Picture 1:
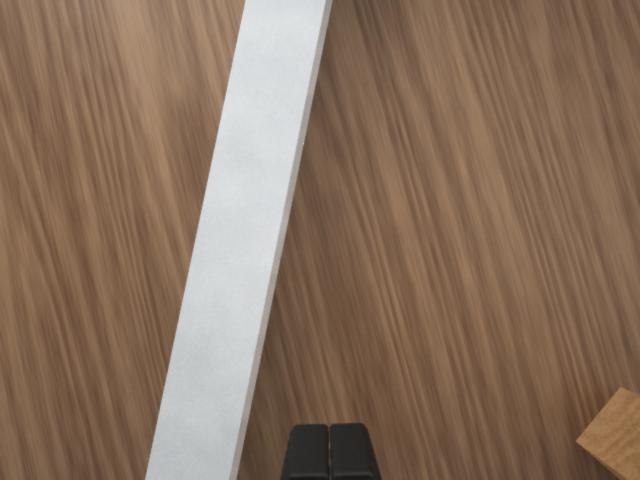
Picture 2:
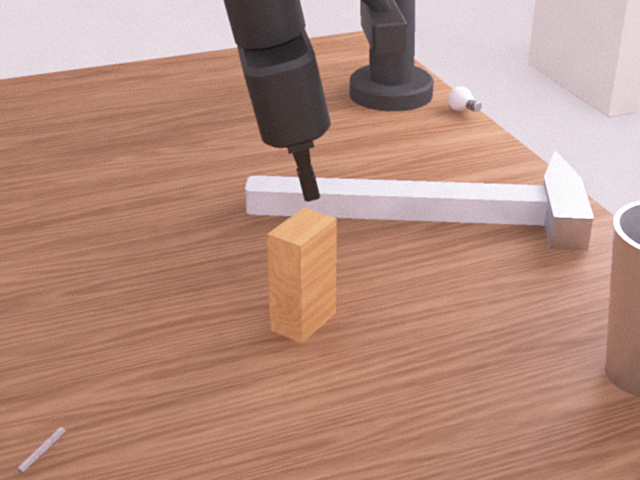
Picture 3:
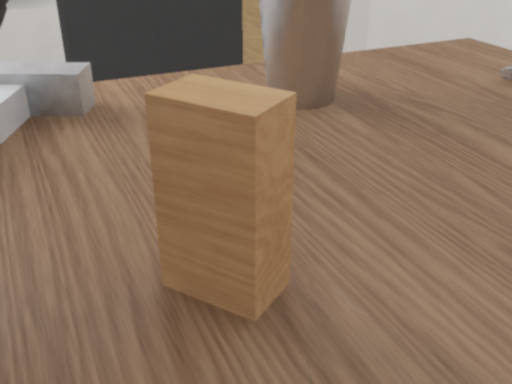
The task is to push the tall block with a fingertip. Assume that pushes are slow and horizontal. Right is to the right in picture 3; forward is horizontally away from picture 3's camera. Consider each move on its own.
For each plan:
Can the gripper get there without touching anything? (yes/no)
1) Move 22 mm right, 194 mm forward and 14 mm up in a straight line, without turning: yes
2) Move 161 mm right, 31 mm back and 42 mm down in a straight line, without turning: no
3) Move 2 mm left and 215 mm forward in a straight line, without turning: yes
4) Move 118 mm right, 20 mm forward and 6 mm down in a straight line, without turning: no
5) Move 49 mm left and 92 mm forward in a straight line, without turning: yes
